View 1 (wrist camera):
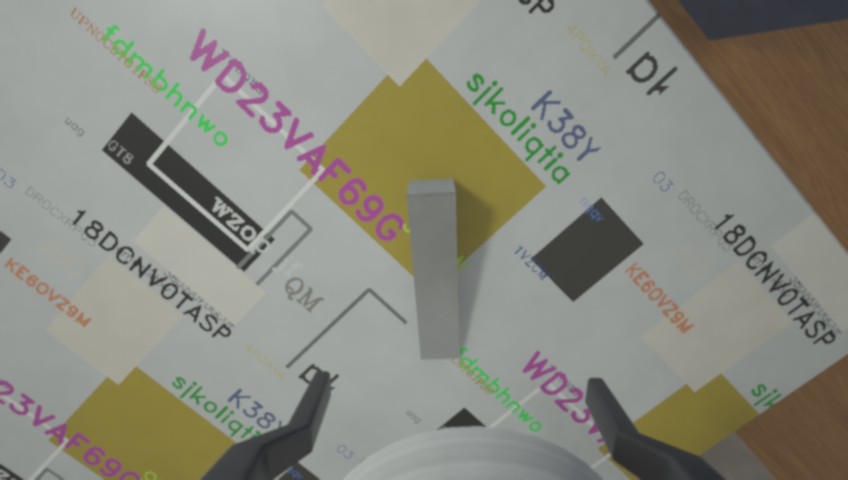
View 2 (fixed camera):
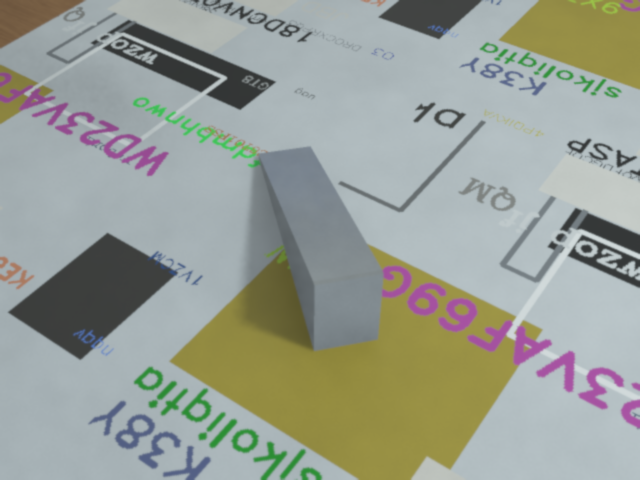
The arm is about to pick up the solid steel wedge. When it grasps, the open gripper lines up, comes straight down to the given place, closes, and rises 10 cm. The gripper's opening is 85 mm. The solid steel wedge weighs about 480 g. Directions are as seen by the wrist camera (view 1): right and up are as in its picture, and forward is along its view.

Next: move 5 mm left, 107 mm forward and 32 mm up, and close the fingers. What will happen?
The fingers miss it, and close on air.

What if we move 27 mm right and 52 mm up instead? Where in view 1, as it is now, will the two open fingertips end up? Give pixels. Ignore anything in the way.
(411, 229) and (667, 234)

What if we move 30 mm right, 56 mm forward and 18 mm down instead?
(420, 389) and (611, 393)

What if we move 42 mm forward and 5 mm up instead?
(349, 343) and (553, 348)

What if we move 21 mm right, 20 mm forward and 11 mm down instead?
(396, 398) and (624, 404)
